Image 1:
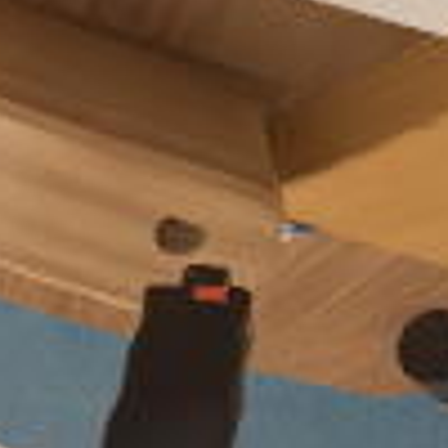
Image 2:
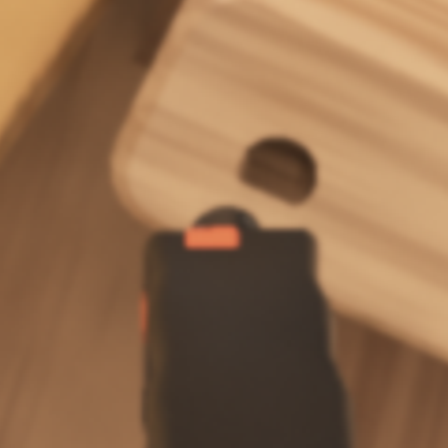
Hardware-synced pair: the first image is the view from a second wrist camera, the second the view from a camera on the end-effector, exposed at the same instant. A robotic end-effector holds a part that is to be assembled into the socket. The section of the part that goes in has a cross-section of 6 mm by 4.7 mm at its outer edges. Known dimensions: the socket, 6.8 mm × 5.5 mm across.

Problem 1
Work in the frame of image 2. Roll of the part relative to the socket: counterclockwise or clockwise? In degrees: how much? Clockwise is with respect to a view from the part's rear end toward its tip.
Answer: Counterclockwise, 23 deg

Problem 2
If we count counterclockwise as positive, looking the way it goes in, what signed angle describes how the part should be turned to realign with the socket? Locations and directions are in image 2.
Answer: -23°

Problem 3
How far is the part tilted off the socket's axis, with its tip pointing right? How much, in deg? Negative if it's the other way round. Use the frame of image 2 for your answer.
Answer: -9

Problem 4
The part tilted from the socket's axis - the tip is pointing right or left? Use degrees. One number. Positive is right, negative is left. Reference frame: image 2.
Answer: -9

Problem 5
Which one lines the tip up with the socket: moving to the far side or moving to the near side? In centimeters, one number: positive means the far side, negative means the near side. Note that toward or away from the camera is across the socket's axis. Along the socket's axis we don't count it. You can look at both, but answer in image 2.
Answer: -0.1

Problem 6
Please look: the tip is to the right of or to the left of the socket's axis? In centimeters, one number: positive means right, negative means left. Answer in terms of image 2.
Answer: -0.3

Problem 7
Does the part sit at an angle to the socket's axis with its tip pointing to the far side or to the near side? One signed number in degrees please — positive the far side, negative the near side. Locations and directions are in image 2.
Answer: 4
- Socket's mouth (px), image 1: (180, 234)
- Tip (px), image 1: (207, 275)
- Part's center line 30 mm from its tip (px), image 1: (175, 425)
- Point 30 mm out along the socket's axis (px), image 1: (192, 359)
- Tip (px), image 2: (225, 240)
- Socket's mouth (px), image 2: (277, 173)
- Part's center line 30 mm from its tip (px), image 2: (245, 423)
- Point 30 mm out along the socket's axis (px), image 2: (231, 343)
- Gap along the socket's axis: 1.2 cm
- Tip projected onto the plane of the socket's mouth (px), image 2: (244, 178)
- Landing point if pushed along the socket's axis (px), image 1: (201, 230)

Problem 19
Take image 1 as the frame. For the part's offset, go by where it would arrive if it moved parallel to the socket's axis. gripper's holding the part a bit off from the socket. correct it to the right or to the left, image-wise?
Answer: to the left

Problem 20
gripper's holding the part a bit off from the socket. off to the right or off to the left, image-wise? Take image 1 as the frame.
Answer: to the right
